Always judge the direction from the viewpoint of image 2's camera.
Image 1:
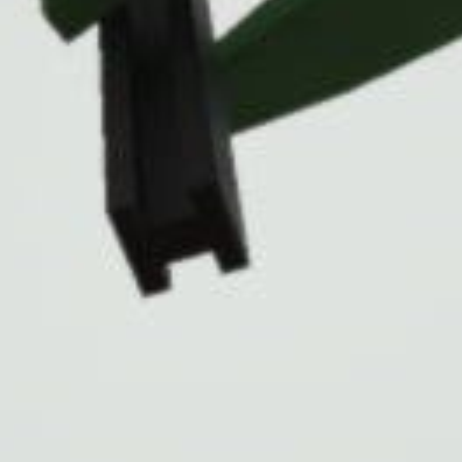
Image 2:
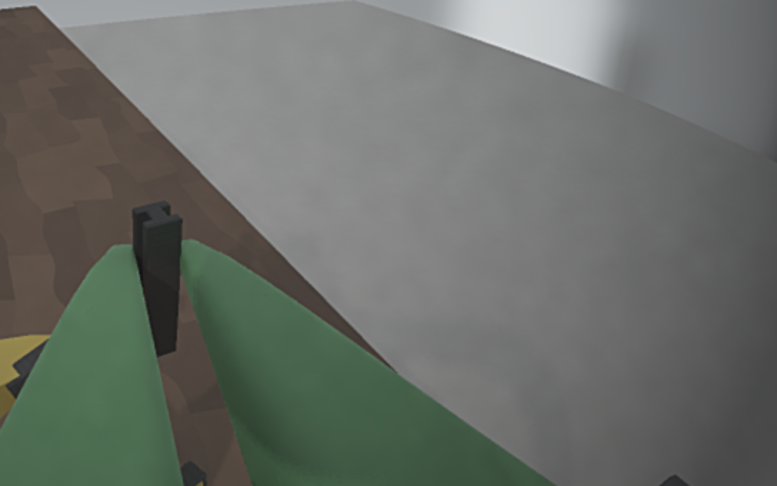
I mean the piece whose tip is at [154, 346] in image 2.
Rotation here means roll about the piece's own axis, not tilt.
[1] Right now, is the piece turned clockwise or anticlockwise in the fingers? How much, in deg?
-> Anticlockwise, 17.1 degrees
